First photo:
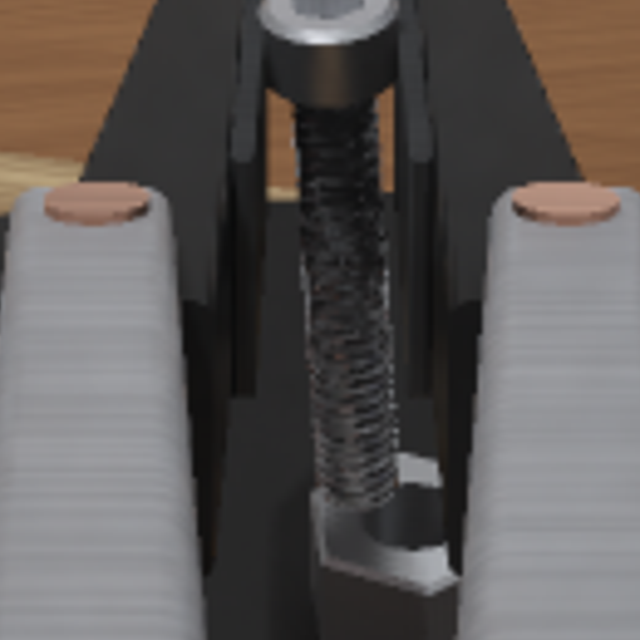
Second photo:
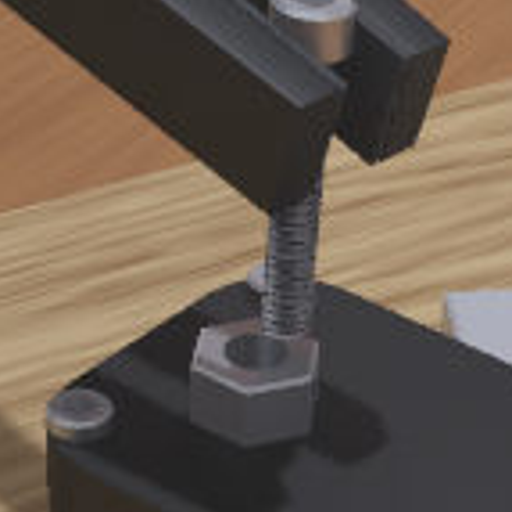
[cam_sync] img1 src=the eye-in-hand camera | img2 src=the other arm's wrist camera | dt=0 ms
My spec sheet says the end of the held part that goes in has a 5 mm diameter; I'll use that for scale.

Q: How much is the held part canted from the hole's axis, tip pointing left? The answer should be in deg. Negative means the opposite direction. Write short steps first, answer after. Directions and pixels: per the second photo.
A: Tip at [284, 327]
30 mm back along its center line: [309, 35]
If it were straight, that would be at [298, 40]
The difference has a component of 11.0 px right
At about 11.22 px/mm, that's 11.0 / 11.22 = 1.0 mm
Its upper end leans asin(1.0 / 30) = 2° that way, so its tip points left
So: 2
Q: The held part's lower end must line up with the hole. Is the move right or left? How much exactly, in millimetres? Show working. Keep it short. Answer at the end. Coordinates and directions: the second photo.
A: Tip at [284, 327], hole at [255, 351]
Gap along the axis ≈ 1.7 mm
Pushed straight in, it lands at [284, 342]
Its miss has a component of 27.8 px right
Scale that way ≈ 10.28 px/mm
Offset = 27.8 / 10.28 = 2.7 mm
So: left, 2.7 mm
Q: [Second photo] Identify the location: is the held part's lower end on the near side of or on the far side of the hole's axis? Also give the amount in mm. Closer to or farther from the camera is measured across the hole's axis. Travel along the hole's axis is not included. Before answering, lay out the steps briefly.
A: The second photo: tip at [284, 327], hole at [255, 351]
The first photo: tip at [358, 486], hole at [412, 516]
Let g be the gap along the axis, d the offset away from the second photo's camera, and s the offset to the right in the second photo
s ≈ 2.7 mm
In the second photo it looks 2.5 mm out along the axis: 0.83 g + 0.55 d = 2.5
In the first photo it looks 1.7 mm out along the axis: 0.78 g - 0.43 d + 0.45 s = 1.7
Solving: g = 1.7 mm, d = 2.0 mm
So: far side, 2.0 mm
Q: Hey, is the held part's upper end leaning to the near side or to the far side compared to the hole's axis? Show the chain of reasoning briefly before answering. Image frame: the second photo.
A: If it were straight, the held part would be seen about 57° from end-on
It's seen about 60° from end-on
Its upper end leans 60 - 57 = 3° to the far side, so its tip points to the near side
So: far side
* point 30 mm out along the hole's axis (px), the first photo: [418, 86]
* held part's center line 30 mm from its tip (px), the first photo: [331, 56]
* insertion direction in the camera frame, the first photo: [0.00, 0.90, 0.44]
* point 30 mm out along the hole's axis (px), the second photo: [267, 66]
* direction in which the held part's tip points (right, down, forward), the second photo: [-0.12, 0.78, 0.61]
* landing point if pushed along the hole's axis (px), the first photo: [358, 509]
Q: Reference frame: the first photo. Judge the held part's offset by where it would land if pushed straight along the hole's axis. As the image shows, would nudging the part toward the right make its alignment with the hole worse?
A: No
